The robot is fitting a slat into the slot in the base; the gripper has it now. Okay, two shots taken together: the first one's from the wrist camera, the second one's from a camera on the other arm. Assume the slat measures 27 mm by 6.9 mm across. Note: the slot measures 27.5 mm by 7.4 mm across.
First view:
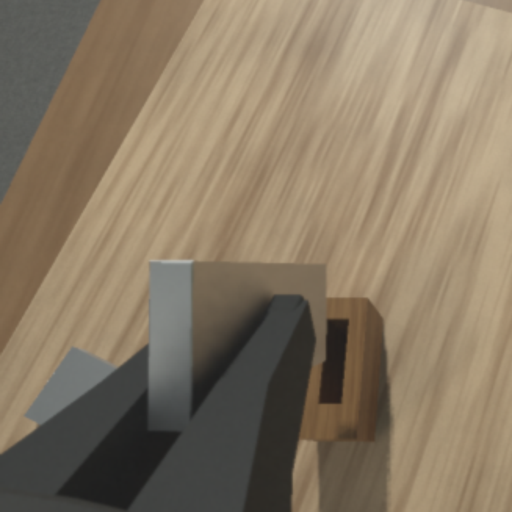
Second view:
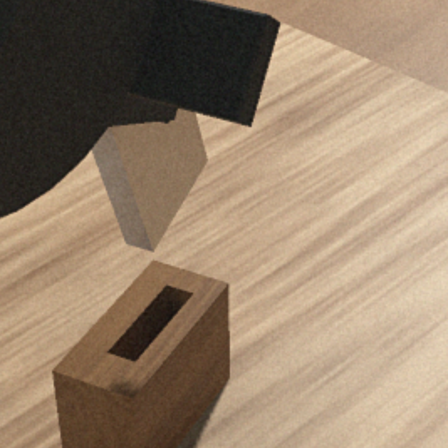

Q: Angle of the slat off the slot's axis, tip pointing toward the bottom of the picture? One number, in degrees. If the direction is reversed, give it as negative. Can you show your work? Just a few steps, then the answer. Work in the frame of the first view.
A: Tip at [314, 312]
50 mm back along its center line: [235, 330]
If it were straight, that would be at [244, 252]
The difference has a component of 75.8 px toward the bottom of the picture
At about 4.9 px/mm, that's 75.8 / 4.9 = 15.5 mm
Its back end leans asin(15.5 / 50) = 18° that way, so its tip points toward the top of the picture
Answer: -18
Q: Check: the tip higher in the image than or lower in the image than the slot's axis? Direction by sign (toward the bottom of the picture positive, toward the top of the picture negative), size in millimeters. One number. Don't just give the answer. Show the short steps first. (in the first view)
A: Tip at [314, 312], slot at [334, 360]
Gap along the axis ≈ 27.8 mm
Pushed straight in, it lands at [338, 332]
Its miss has a component of 27.9 px toward the top of the picture
Scale that way ≈ 3.07 px/mm
Offset = 27.9 / 3.07 = 9.1 mm
Answer: -9.1
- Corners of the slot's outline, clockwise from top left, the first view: [326, 318], [349, 318], [341, 404], [318, 403]
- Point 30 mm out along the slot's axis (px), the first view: [306, 342]
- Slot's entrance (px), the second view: [151, 322]
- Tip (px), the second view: [167, 202]
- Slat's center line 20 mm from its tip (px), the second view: [148, 141]
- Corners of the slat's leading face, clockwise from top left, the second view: [181, 154], [208, 161], [153, 252], [126, 244]
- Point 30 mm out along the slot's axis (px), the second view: [144, 214]
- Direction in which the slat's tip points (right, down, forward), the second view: [0.16, 0.53, 0.83]
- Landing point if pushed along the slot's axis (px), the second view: [172, 300]
